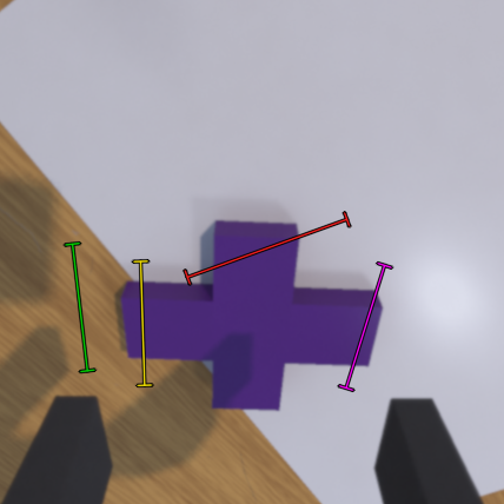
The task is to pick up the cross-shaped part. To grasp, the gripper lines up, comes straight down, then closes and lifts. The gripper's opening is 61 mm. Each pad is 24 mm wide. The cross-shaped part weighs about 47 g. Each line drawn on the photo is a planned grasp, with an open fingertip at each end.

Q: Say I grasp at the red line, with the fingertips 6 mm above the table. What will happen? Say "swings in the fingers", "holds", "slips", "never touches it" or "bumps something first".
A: bumps something first
